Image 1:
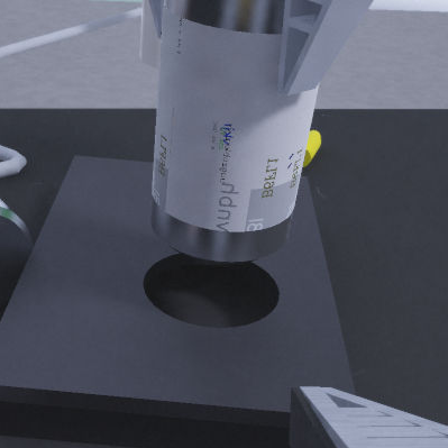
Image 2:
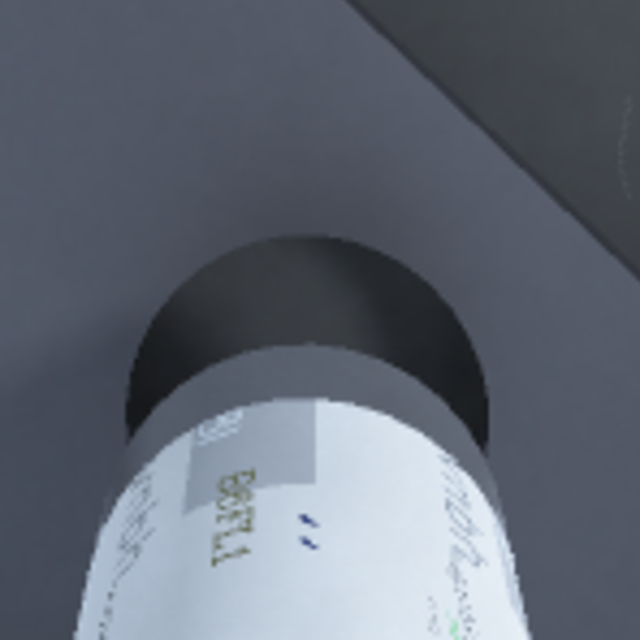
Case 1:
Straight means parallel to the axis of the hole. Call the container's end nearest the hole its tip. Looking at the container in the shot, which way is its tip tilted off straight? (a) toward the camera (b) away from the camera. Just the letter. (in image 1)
b
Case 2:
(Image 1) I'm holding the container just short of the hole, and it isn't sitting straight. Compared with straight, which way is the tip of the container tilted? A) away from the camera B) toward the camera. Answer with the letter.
A
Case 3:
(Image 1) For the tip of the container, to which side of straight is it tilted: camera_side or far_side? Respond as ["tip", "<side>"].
["tip", "far_side"]
